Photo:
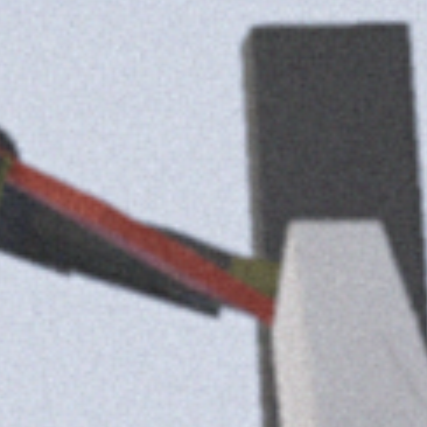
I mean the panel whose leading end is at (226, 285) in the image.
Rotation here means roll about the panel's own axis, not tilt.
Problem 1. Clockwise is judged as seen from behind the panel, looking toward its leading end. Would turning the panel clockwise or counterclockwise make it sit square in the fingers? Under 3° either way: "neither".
clockwise
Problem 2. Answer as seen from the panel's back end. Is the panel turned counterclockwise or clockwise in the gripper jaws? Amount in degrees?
7.8° counterclockwise
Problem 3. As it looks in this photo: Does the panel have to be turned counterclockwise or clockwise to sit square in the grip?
counterclockwise
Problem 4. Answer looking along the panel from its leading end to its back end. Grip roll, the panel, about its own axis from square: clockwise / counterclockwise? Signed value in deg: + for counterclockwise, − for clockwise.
-7.8
